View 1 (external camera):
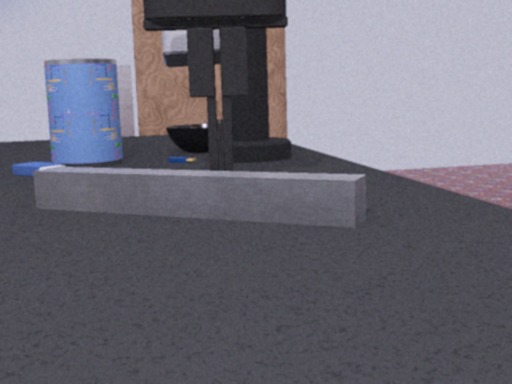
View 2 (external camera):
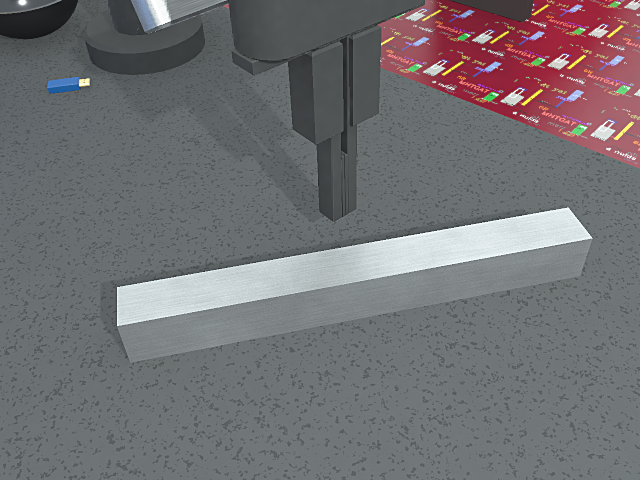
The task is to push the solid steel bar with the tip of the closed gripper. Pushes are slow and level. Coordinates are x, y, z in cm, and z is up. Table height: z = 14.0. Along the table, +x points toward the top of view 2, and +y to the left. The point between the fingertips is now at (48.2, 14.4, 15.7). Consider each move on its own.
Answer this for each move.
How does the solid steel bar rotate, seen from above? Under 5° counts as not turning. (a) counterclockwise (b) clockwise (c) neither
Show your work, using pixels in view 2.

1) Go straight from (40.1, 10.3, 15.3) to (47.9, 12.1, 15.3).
Center of mass: (359, 281)
Path: (437, 338) to (383, 220)
Looking along the push, its line passes 2.3 cm right of the center of mass.
Pushing on the right turns it counterclockwise.
Answer: a

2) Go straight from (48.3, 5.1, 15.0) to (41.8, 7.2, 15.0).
Center of mass: (359, 281)
Path: (517, 216) to (501, 311)
Looking along the push, its line passes 6.5 cm left of the center of mass.
Pushing on the left turns it clockwise.
Answer: b

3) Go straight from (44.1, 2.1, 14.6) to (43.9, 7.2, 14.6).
Center of mass: (359, 281)
Path: (598, 279) to (491, 284)
Looking along the push, its line passes 0.1 cm right of the center of mass.
That leaves almost no lever to turn it.
Answer: c

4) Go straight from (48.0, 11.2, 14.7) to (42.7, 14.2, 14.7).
Center of mass: (359, 281)
Path: (399, 227) to (346, 304)
Looking along the push, its line passes 0.1 cm right of the center of mass.
That leaves almost no lever to turn it.
Answer: c

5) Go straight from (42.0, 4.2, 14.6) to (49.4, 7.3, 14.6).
Center of mass: (359, 281)
Path: (566, 312) to (470, 208)
Looking along the push, its line passes 8.0 cm right of the center of mass.
Pushing on the right turns it counterclockwise.
Answer: a
